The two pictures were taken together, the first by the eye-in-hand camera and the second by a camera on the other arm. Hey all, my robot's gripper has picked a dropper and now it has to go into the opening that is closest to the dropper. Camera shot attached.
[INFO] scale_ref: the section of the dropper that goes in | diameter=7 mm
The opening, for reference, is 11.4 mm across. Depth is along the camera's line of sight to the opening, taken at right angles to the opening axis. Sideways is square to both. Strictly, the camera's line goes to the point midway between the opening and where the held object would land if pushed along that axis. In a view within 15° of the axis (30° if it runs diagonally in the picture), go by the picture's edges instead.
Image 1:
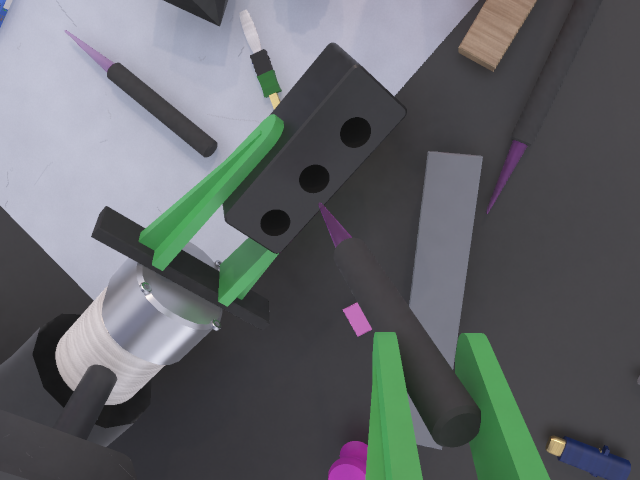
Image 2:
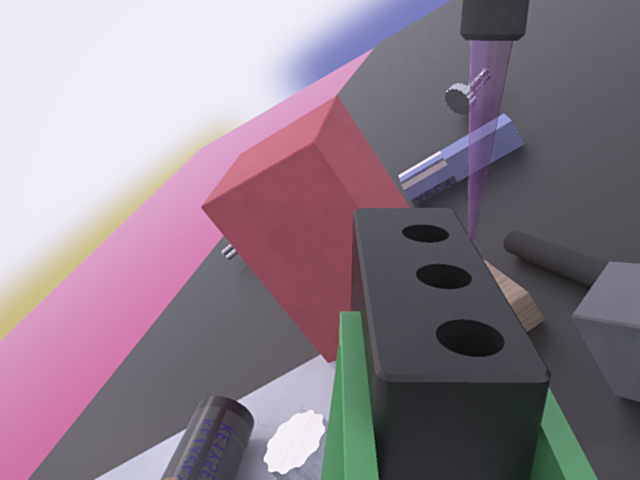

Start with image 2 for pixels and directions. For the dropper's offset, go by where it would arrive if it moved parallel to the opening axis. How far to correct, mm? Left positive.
4.5 mm
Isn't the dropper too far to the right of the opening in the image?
Yes
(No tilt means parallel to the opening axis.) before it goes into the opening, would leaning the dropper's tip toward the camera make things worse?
yes
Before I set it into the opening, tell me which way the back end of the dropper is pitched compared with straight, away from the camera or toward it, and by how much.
Away from the camera by 4°
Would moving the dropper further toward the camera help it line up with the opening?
No
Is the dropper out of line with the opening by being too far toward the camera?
Yes
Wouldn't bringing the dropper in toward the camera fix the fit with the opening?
No
